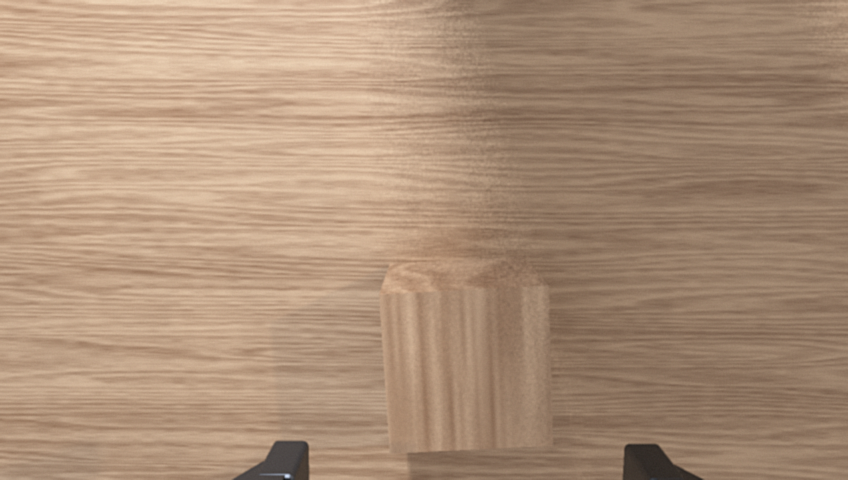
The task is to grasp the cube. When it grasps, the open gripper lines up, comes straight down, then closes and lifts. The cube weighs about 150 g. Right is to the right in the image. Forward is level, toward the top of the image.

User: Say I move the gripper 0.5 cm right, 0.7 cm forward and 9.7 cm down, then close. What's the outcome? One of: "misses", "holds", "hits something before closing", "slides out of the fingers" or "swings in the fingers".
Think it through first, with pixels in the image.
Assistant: Open fingertips: [365, 334] and [561, 335]
Their height above the table: 3.7 cm
Way in: clear.
The fingers overlap it by 2.6 cm from their tips.
Width at the pads: 6.3 cm
Once gripped, the pads press on it head-on.
Weight: about 150 g
Center of mass: [463, 345], 0.6 cm horizontally from the middle of where it's gripped
The pads can hold that.
Answer: holds

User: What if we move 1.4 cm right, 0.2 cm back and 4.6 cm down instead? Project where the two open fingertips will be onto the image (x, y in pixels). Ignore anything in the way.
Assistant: [377, 407] and [621, 408]

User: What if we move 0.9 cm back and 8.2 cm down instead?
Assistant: [350, 383] and [556, 385]

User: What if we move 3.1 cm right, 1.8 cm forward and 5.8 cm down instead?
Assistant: [428, 336] and [661, 337]

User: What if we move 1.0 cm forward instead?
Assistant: [308, 434] and [624, 437]

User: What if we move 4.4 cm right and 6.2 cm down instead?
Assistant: [464, 382] and [691, 384]

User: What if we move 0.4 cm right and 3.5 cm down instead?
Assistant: [344, 414] and [601, 416]
